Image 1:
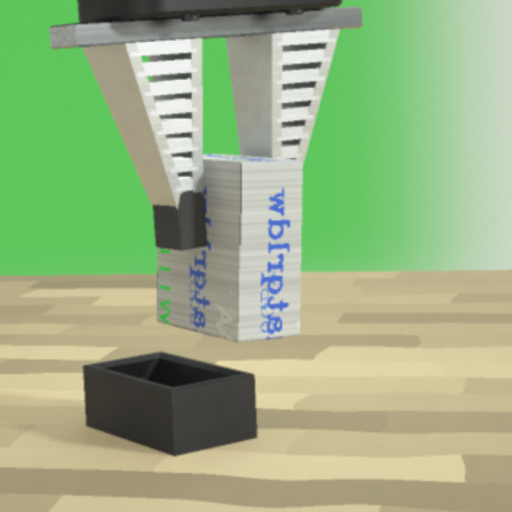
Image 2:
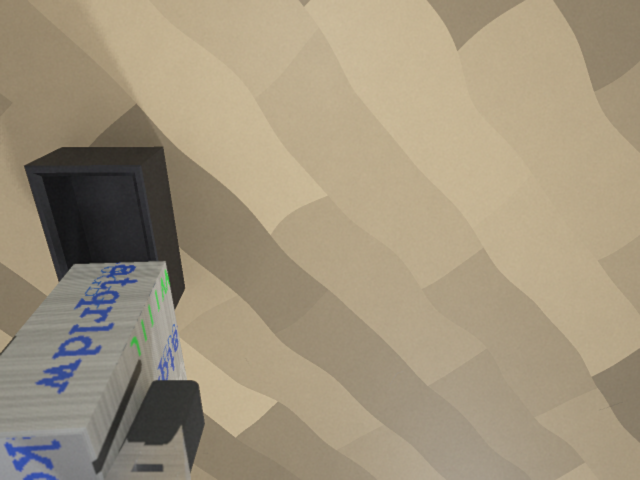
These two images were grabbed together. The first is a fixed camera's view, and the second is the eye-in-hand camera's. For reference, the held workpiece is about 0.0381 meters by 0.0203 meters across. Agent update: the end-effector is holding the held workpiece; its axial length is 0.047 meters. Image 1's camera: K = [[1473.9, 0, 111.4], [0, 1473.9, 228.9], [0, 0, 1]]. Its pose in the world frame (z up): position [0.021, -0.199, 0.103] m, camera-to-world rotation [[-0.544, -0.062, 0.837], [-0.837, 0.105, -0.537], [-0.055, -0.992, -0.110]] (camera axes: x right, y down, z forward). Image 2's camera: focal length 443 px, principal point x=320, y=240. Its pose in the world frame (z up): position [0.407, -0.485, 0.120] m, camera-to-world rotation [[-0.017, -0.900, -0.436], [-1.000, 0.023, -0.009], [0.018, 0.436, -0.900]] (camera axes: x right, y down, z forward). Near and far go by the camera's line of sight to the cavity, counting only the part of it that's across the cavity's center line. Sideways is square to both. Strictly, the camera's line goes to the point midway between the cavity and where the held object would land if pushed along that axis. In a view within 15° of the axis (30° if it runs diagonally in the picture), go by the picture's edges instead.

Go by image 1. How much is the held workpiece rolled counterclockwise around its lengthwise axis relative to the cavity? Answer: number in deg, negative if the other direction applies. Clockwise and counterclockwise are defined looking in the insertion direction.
0
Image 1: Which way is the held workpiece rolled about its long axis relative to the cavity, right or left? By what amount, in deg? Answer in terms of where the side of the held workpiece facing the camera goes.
0°
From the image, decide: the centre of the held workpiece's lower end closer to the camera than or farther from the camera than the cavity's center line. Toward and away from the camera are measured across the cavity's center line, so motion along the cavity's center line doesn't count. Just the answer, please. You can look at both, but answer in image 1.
Closer
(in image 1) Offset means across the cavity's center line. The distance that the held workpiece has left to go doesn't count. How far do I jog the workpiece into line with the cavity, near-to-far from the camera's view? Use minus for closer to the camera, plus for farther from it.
+7 mm
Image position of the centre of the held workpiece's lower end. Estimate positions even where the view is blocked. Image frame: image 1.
x=226, y=329
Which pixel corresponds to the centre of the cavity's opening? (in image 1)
x=166, y=369
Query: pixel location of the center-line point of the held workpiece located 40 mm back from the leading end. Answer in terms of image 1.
x=228, y=183
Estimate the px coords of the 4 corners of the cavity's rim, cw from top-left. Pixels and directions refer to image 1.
x=96, y=365, x=159, y=353, x=239, y=373, x=174, y=386
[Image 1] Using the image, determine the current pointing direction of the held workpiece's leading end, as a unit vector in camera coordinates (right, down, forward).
[0.00, 0.99, 0.10]
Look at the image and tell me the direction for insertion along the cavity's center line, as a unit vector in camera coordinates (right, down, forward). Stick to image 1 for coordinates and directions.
[0.05, 0.99, 0.11]
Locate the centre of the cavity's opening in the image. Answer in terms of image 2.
x=102, y=251
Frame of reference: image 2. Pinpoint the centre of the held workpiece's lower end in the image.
x=136, y=327
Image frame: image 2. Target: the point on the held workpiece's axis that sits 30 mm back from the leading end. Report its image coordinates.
x=89, y=428
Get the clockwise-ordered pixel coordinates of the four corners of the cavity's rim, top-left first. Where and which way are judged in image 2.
x=38, y=177, x=130, y=177, x=156, y=314, x=78, y=314
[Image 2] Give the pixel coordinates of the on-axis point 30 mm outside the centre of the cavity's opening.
x=37, y=321
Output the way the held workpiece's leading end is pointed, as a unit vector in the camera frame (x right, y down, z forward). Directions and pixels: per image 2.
[-0.07, -0.46, 0.89]
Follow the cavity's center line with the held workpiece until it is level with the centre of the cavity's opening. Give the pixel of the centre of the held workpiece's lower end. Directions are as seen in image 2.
x=151, y=301
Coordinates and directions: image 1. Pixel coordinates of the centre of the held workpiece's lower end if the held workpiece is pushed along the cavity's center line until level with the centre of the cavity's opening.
x=228, y=371
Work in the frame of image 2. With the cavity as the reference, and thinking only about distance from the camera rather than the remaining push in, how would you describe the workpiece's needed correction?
Closer to the camera
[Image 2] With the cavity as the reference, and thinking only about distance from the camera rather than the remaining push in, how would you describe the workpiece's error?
Further from the camera than the target
